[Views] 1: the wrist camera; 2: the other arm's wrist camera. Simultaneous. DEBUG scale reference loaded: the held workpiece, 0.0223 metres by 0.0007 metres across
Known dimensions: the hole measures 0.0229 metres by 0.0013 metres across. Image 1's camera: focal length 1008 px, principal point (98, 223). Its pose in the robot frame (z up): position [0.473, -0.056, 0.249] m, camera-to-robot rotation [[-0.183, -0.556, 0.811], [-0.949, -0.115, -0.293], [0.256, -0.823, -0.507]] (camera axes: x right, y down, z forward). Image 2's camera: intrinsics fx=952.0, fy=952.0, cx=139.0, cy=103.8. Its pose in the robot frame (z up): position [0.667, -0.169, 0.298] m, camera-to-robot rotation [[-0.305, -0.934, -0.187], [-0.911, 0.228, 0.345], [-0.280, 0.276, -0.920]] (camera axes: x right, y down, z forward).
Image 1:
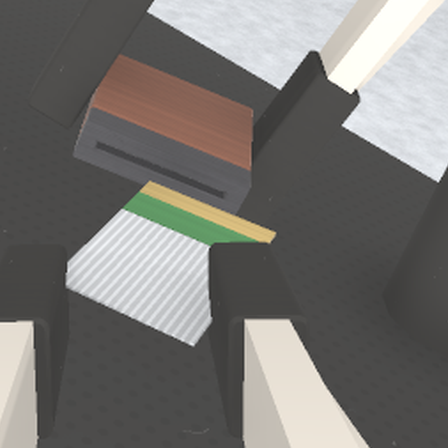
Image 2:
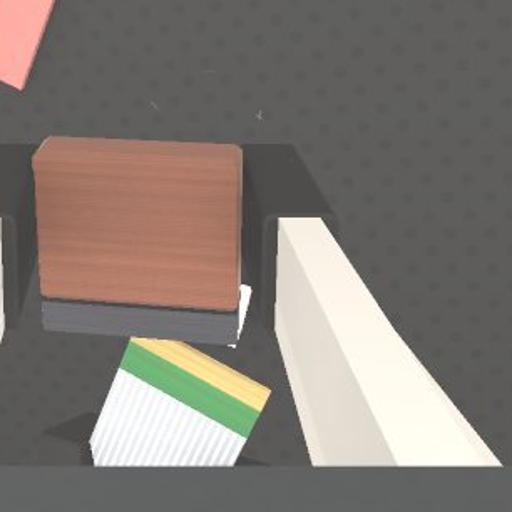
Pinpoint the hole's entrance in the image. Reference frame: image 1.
(161, 171)
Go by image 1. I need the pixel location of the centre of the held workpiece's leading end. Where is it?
(211, 208)
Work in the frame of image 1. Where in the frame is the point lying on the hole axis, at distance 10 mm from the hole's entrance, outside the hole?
(155, 204)
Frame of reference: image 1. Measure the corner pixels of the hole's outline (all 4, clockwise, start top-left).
(98, 142), (226, 194), (223, 200), (95, 148)
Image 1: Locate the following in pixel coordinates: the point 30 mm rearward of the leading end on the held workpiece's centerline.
(127, 304)
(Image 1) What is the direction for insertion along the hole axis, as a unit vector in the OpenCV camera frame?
[0.14, -0.55, 0.82]
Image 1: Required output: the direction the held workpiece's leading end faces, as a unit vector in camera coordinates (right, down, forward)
[0.47, -0.46, 0.75]
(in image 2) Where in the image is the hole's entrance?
(142, 323)
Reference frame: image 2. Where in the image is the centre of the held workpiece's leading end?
(203, 355)
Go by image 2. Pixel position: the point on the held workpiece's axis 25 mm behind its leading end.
(153, 464)
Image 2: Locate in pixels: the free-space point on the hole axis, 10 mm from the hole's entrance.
(143, 379)
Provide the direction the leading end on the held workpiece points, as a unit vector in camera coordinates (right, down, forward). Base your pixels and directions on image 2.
[0.29, -0.84, -0.47]
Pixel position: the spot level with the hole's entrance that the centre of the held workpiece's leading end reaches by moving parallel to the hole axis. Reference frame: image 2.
(203, 328)
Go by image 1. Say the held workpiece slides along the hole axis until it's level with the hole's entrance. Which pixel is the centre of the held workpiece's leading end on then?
(212, 192)
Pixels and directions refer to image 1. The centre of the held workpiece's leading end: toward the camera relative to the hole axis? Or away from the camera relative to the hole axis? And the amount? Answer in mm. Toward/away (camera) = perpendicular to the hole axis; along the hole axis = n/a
away, 3 mm
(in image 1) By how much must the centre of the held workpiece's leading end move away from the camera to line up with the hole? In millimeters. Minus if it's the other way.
-3
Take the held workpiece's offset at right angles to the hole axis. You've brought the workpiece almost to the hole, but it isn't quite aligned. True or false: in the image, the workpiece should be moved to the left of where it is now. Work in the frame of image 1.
True
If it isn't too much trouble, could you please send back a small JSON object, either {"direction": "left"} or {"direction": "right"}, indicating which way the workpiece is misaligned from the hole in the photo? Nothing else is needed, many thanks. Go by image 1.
{"direction": "right"}
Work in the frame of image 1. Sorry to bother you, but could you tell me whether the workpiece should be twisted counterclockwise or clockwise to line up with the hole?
Clockwise
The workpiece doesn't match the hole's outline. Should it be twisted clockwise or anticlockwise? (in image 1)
clockwise
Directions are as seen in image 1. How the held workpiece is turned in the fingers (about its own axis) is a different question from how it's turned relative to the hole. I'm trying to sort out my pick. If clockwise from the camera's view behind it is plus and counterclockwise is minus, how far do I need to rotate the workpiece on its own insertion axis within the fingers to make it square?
-11°
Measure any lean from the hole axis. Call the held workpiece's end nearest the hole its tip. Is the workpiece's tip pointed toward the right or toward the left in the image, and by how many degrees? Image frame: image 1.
Toward the right, 20°
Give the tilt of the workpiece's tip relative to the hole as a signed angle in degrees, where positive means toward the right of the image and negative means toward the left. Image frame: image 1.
+20°
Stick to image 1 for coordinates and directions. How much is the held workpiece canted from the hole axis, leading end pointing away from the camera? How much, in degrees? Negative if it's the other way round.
1
